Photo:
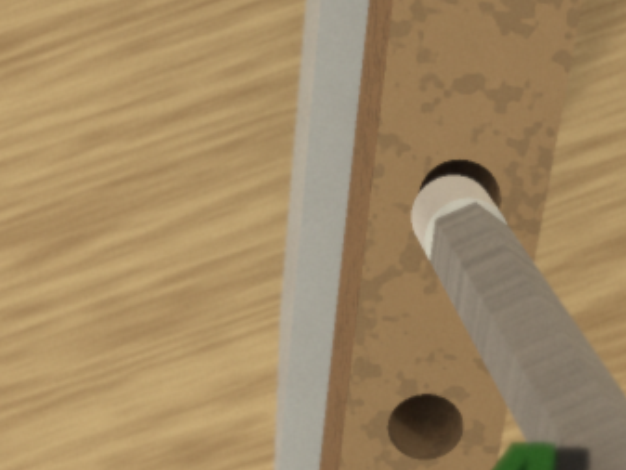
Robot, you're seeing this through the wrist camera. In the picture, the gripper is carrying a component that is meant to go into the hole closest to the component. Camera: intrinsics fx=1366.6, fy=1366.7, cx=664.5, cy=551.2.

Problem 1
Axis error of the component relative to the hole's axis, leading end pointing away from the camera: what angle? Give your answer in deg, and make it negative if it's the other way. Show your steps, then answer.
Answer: If it were straight, the component would be seen about 21° from end-on
It's seen about 23° from end-on
Its tail end leans 23 - 21 = 2° farther from the camera, so its leading end points closer to the camera
So: -2
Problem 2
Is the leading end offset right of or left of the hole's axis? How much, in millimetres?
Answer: 1.4 mm left
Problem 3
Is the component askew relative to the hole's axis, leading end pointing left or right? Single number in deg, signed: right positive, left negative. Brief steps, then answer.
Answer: Leading end at (450, 212)
50 mm back along its center line: (582, 429)
If it were straight, that would be at (503, 439)
The difference has a component of 79.7 px right
At about 12.52 px/mm, that's 79.7 / 12.52 = 6.4 mm
Its tail end leans asin(6.4 / 50) = 7° that way, so its leading end points left
So: -7
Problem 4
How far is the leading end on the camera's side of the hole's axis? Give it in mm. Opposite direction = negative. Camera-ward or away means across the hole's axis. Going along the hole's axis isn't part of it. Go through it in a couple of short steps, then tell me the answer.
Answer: Leading end at (450, 212), hole at (460, 199)
Gap along the axis ≈ 24.0 mm
Pushed straight in, it lands at (434, 142)
Its miss has a component of 61.7 px closer to the camera
Scale that way ≈ 7.92 px/mm
Offset = 61.7 / 7.92 = 7.8 mm
So: 7.8
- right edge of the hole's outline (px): (500, 191)
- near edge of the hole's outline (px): (450, 160)
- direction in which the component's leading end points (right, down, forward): [-0.33, -0.54, 0.77]
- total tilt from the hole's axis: 7 degrees
